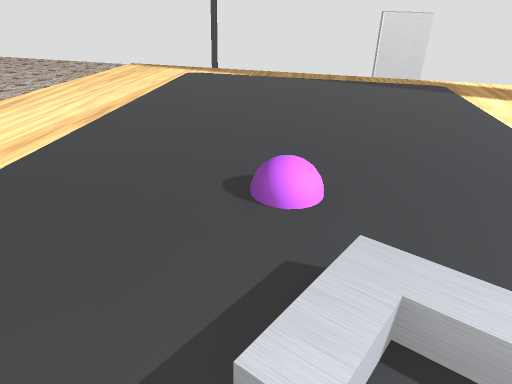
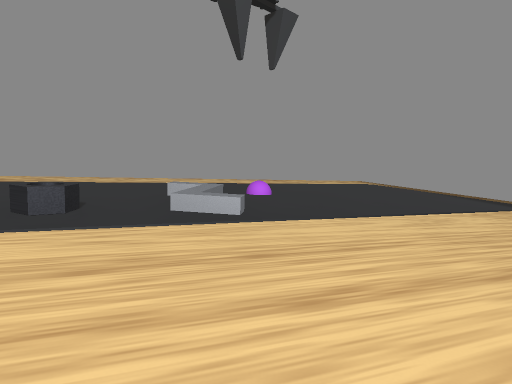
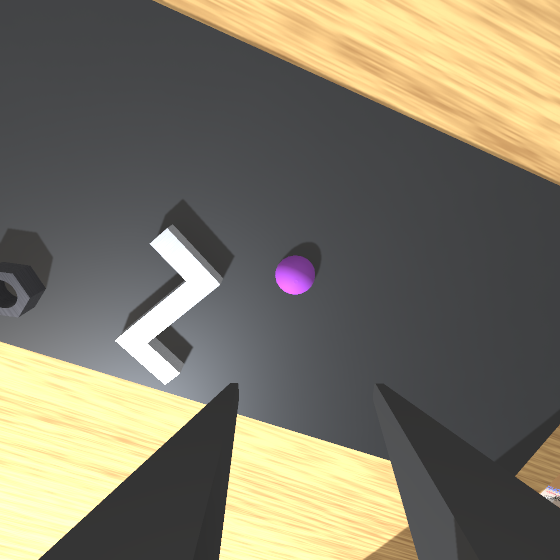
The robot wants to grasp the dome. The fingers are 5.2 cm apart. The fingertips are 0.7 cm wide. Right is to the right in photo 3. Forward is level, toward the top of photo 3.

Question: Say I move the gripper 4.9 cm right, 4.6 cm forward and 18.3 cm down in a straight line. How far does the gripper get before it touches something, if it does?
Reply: About 17.4 cm
